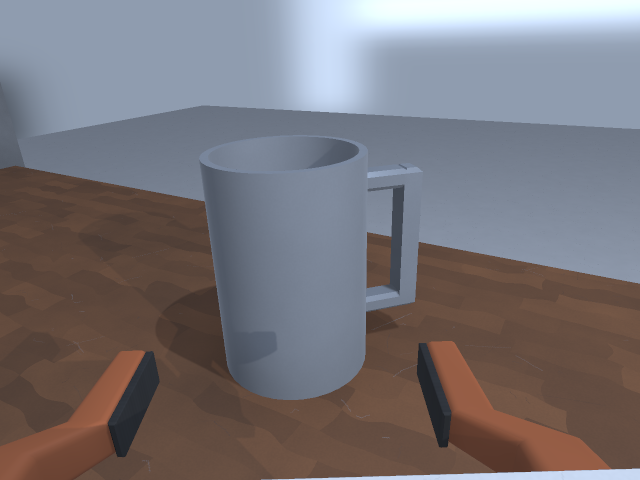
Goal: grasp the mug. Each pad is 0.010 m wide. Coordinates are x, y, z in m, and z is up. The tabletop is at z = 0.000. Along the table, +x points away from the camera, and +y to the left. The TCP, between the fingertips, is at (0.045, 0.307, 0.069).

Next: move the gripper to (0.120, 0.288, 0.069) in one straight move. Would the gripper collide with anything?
Yes

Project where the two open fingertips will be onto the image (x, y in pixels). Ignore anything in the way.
(261, 245) and (427, 240)

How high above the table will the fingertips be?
0.069 m

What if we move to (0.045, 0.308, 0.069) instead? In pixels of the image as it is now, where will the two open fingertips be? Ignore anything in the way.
(153, 365) and (413, 357)
